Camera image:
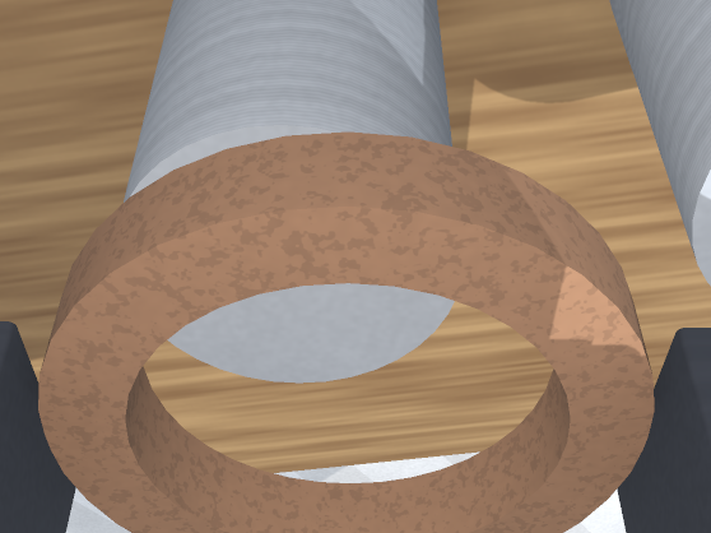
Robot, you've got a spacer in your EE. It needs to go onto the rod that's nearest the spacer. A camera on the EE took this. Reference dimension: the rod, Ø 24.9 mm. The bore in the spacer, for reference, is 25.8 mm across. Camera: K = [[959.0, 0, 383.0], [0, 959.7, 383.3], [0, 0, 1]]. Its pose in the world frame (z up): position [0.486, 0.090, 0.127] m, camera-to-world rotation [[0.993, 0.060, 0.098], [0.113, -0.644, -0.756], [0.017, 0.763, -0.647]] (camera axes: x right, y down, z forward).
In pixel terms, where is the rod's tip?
(291, 271)
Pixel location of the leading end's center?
(349, 366)
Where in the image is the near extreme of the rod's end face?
(292, 125)
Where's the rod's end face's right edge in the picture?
(461, 279)
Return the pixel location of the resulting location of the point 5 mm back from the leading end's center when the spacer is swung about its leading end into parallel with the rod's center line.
(349, 429)
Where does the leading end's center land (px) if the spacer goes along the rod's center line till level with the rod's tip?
(350, 246)
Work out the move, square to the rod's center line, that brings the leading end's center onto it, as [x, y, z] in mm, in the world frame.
[-4.0, -2.8, 0.0]
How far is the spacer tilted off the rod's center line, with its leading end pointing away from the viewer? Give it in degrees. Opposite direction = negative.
0
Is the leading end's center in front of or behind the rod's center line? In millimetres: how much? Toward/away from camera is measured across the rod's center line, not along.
in front, 2.6 mm
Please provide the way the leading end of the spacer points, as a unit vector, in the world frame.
[0.00, 0.00, -1.00]
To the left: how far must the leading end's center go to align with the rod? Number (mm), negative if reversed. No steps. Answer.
4.1
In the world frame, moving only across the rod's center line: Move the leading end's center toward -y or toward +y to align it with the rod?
-y
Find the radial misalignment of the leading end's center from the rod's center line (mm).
4.9 mm
